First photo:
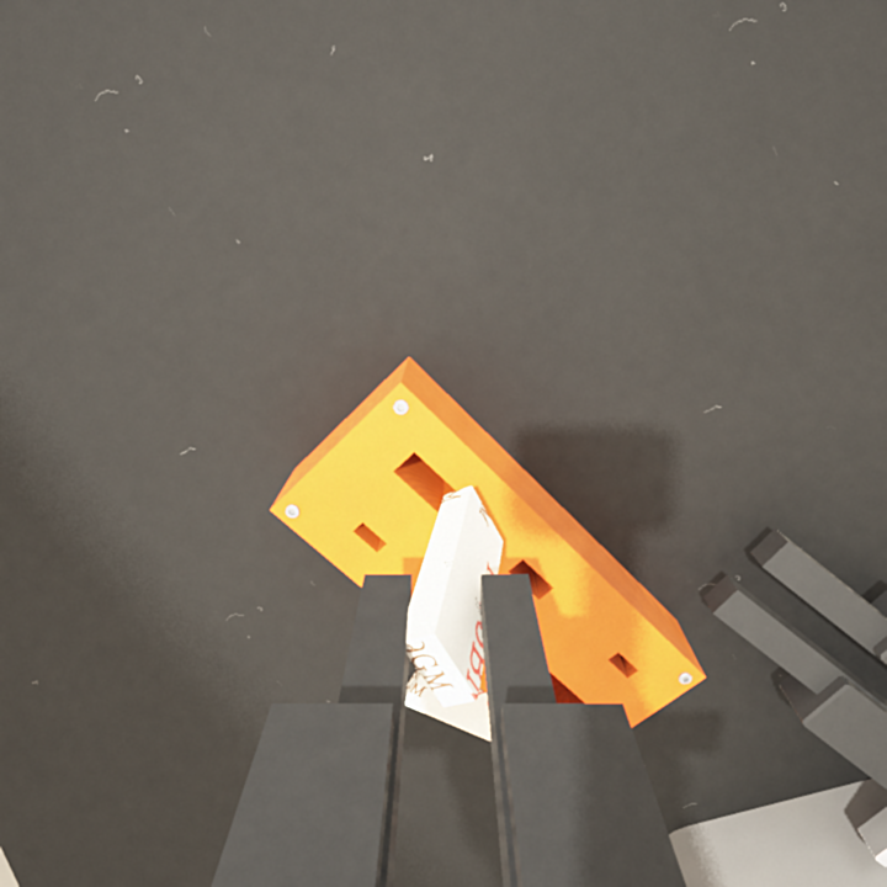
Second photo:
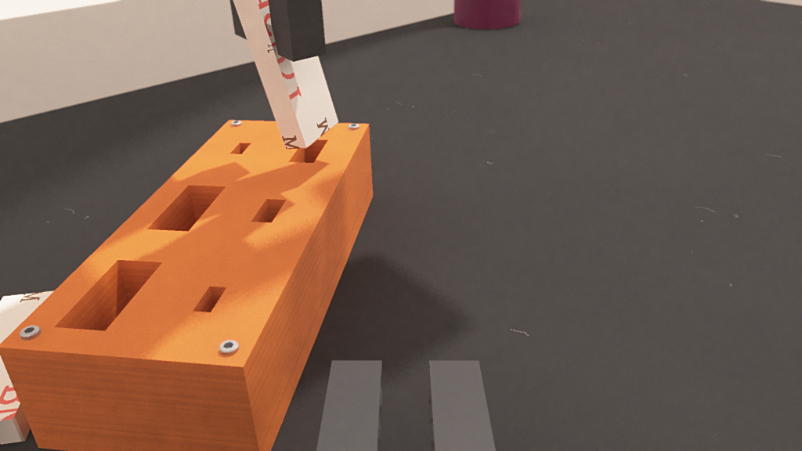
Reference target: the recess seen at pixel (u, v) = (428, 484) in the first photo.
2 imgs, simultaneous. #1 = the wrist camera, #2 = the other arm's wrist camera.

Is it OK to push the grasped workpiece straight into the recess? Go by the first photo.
Not yet. Swing the grasped workpiece's rear end 9° to the right and 9° toward the viewer, pivoting on its leading end. Roll it 18° anticlockwise, as seen from its rear end. Shift the grasped workpiece 0.0150 m to the left and 0.0052 m toward the viewer. Then slide it straight in.
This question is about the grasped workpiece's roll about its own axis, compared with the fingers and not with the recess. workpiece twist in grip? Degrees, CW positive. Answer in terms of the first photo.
-28°
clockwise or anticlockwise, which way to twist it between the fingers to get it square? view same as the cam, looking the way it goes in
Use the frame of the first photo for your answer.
clockwise
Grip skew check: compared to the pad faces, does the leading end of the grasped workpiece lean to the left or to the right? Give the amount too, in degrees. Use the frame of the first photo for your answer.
right, 10°
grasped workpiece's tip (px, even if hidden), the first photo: x=474, y=517
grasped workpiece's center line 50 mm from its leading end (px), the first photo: x=446, y=636
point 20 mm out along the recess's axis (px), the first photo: x=425, y=512
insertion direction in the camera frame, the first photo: [0.02, -0.35, 0.93]
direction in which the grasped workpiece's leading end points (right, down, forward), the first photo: [0.18, -0.49, 0.85]
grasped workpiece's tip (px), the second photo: x=313, y=136
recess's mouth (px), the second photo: x=308, y=150
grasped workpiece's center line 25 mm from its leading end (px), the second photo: x=291, y=71
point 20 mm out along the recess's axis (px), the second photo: x=303, y=102
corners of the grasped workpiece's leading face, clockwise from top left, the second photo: x=288, y=149, x=319, y=125, x=336, y=123, x=306, y=148
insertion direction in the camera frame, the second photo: [0.03, 0.87, 0.49]
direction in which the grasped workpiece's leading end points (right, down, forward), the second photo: [0.24, 0.86, 0.45]
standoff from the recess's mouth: 0.0121 m
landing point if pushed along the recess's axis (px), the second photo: x=316, y=166
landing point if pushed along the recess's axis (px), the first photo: x=473, y=500
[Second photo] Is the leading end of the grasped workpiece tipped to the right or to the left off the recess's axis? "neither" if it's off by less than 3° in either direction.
right
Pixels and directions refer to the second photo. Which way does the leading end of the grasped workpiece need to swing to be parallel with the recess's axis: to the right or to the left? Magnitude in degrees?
left, 12°
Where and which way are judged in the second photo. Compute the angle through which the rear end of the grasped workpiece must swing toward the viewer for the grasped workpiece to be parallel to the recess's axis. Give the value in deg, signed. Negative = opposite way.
4
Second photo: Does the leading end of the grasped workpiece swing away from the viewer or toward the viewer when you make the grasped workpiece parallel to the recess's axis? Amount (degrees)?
away, 4°
